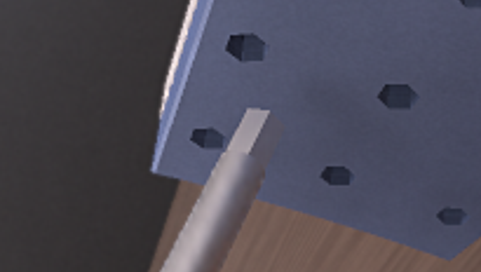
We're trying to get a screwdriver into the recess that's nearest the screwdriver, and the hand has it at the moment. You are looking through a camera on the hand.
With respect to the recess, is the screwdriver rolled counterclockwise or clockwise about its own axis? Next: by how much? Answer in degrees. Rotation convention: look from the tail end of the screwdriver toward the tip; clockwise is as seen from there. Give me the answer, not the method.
Counterclockwise, 2 deg

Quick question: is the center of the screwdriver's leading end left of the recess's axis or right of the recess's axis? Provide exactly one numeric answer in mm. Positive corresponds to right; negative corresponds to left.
4

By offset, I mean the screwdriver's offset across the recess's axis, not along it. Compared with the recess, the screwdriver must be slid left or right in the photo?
Left

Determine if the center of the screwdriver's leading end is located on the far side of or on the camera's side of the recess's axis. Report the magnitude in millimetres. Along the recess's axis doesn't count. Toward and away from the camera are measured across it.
Far side, 1 mm

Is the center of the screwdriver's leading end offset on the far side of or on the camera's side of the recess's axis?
Far side
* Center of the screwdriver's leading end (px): (264, 122)
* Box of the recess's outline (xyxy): [225, 33, 268, 61]
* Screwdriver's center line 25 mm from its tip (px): (204, 243)
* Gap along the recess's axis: 15 mm
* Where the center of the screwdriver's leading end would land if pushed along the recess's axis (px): (270, 55)
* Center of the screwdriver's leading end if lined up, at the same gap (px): (239, 114)
